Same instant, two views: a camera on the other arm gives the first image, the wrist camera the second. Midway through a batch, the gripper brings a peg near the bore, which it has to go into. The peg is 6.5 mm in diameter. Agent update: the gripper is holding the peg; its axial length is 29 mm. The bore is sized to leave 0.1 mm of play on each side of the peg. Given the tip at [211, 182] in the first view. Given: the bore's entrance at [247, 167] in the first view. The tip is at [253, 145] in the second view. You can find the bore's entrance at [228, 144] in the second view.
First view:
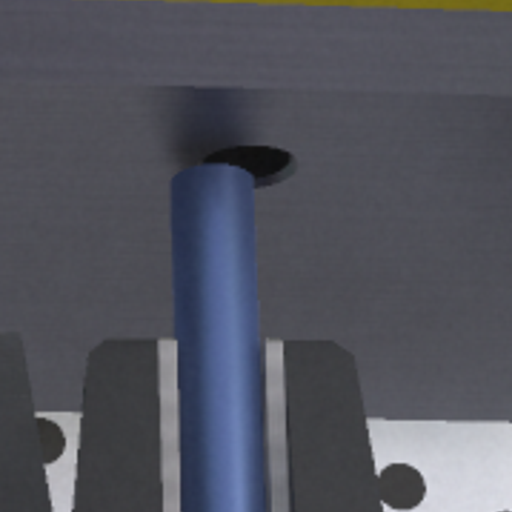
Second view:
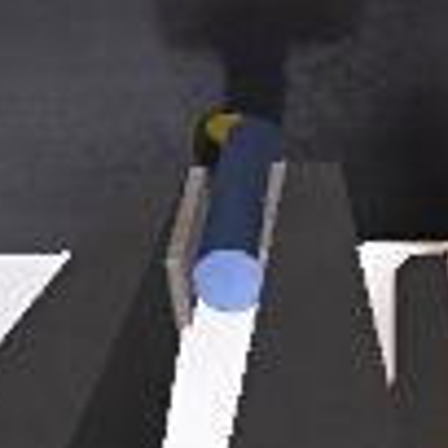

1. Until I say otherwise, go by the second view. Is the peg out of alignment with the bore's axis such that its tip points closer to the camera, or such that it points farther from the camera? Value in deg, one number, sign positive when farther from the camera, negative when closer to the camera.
0
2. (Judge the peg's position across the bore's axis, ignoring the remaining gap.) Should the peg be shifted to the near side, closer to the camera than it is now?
No
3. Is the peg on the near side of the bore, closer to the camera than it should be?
Yes
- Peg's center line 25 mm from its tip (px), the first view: [220, 492]
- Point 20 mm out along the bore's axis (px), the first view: [256, 411]
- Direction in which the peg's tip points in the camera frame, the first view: [0.01, -0.95, 0.31]
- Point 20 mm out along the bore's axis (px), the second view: [209, 232]
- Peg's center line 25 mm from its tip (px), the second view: [233, 260]
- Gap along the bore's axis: 1.2 mm
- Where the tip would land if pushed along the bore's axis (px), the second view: [254, 140]
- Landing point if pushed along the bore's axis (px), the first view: [211, 168]
